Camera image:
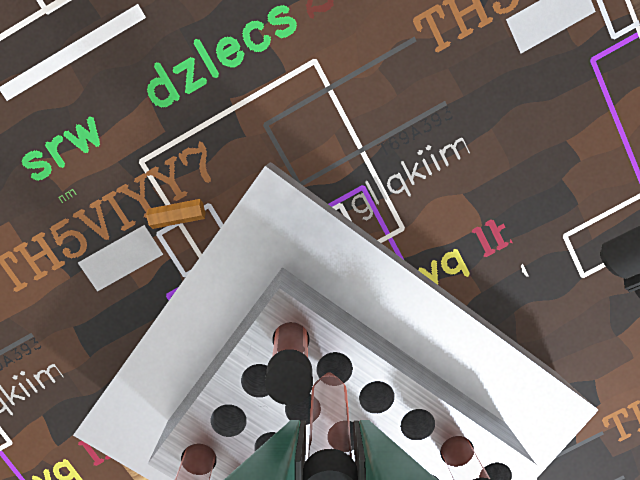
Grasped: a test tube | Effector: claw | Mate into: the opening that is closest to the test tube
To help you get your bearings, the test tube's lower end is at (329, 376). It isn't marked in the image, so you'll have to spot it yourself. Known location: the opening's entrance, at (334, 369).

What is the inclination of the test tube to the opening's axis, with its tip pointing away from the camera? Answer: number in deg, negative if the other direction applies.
-1

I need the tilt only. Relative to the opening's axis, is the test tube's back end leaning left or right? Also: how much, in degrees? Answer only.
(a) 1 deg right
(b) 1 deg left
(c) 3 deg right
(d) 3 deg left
d

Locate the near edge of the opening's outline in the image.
(332, 352)

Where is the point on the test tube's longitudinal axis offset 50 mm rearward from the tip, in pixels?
(329, 448)

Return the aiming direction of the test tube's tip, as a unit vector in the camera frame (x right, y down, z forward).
[0.01, -0.23, 0.97]

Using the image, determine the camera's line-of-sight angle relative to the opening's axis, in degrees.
27 deg

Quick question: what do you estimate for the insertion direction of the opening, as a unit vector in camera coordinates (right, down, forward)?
[-0.04, -0.20, 0.98]

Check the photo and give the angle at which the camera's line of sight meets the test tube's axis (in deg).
29 deg

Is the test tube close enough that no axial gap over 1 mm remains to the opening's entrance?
no

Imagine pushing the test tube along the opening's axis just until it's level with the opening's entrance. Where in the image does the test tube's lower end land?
(328, 369)

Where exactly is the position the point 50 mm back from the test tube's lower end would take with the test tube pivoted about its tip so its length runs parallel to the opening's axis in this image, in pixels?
(337, 444)
